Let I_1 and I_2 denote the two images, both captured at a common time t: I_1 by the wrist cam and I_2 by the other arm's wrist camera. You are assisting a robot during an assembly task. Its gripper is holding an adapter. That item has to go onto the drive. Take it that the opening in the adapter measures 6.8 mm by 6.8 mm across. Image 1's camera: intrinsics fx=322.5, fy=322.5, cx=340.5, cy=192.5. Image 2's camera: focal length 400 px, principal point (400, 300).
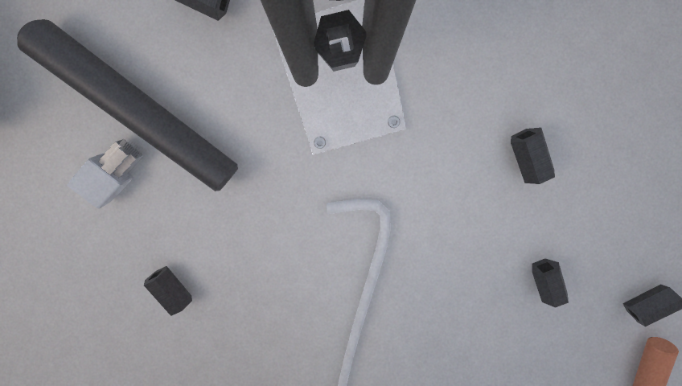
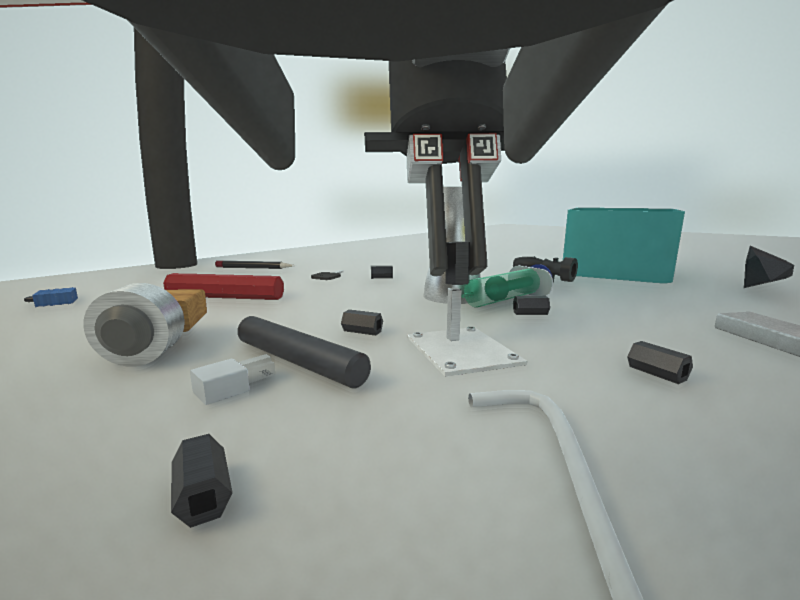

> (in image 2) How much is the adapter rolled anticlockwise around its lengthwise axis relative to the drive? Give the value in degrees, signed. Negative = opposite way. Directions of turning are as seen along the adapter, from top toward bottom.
-3.6
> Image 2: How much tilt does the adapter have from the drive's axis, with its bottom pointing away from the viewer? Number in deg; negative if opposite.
-3.2
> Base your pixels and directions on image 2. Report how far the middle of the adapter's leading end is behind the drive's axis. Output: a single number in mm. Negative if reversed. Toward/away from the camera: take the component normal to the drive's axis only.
1
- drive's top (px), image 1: (335, 51)
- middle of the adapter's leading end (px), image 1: (340, 49)
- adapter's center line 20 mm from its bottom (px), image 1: (340, 41)
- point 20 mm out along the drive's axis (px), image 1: (335, 48)
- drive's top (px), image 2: (454, 288)
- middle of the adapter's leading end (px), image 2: (457, 283)
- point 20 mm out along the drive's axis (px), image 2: (455, 255)
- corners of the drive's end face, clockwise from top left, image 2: (448, 287), (456, 287), (460, 289), (452, 289)
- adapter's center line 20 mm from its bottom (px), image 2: (457, 250)
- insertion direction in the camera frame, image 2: [0.00, 0.97, 0.25]
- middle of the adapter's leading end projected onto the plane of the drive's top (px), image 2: (457, 288)
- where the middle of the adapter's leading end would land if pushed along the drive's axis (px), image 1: (340, 49)
